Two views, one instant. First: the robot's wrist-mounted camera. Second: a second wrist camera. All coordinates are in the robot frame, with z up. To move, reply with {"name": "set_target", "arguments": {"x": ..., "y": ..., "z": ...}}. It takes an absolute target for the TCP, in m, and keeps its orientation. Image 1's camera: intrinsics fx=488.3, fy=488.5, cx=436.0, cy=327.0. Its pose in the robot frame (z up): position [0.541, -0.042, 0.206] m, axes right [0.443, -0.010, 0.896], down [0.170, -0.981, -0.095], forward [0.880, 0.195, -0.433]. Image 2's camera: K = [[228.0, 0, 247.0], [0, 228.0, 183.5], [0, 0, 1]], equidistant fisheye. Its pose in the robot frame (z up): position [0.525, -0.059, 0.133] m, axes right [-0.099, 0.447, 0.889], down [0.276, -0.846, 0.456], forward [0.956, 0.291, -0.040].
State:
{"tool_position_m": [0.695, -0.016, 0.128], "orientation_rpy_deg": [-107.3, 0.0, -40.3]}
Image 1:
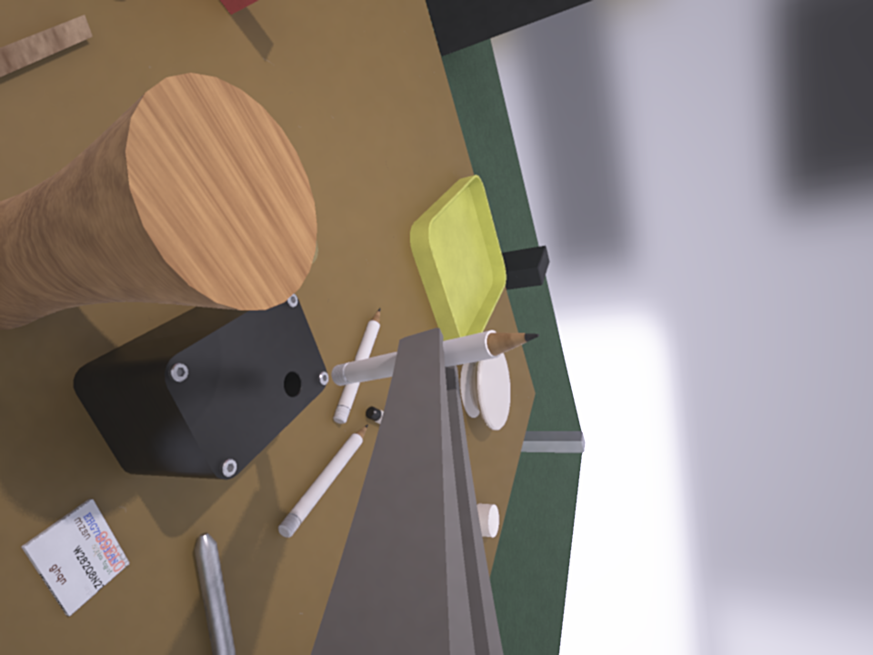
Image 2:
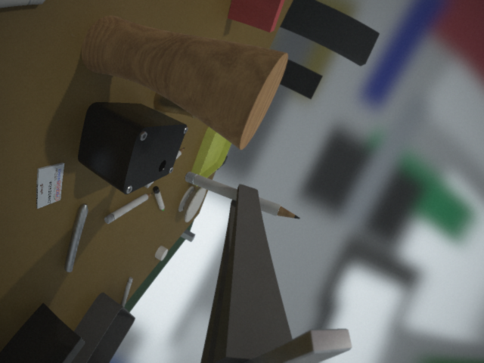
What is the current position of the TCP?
[0.695, -0.016, 0.128]
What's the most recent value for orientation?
[-107.3, 0.0, -40.3]
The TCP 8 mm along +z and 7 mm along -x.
{"name": "set_target", "arguments": {"x": 0.688, "y": -0.016, "z": 0.136}}
